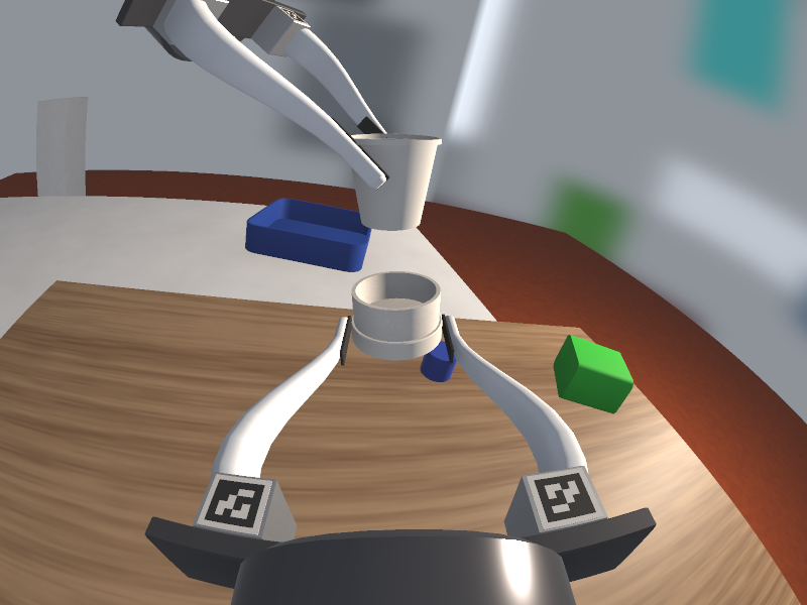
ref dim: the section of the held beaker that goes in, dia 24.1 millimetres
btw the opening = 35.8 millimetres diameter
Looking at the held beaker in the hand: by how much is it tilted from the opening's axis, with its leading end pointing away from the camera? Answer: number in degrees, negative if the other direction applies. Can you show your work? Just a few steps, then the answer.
If it were straight, the held beaker would be seen about 75° from end-on
It's seen about 73° from end-on
Its tail end leans 75 - 73 = 2° closer to the camera, so its leading end points farther from the camera
Answer: 2
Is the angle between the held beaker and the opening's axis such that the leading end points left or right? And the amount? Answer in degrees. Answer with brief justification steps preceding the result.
Leading end at (390, 221)
30 mm back along its center line: (392, 149)
If it were straight, that would be at (389, 148)
The difference has a component of 2.4 px right
At about 2.58 px/mm, that's 2.4 / 2.58 = 0.9 mm
Its tail end leans asin(0.9 / 30) = 2° that way, so its leading end points left
Answer: Left, 2°
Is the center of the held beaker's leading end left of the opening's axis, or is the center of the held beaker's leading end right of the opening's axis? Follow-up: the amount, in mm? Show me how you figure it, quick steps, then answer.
Leading end at (390, 221), opening at (396, 288)
Gap along the axis ≈ 30.3 mm
Pushed straight in, it lands at (391, 287)
Its miss has a component of 4.1 px left
Scale that way ≈ 2.26 px/mm
Offset = 4.1 / 2.26 = 1.8 mm
Answer: Left, 1.8 mm
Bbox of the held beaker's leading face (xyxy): [361, 213, 419, 230]
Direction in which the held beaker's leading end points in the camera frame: [-0.03, 0.86, 0.50]
